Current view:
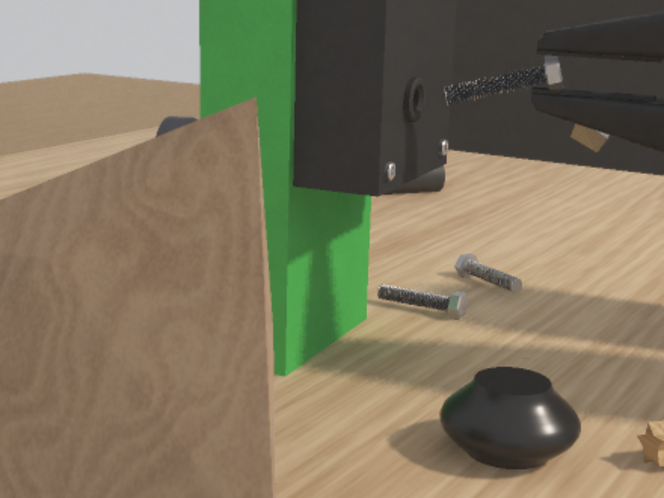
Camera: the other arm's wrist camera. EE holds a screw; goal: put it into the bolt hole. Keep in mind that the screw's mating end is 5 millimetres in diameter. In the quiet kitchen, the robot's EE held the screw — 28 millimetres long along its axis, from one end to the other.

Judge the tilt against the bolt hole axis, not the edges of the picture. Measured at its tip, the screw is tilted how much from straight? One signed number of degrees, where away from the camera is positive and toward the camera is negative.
-13°
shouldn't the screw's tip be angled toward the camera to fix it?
no
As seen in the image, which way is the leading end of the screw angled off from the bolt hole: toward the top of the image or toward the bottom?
bottom
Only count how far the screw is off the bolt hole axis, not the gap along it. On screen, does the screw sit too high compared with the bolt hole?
Yes
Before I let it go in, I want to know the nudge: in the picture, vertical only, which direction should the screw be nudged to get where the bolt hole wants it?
Down
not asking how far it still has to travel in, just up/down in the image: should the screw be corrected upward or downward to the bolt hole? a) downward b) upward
a
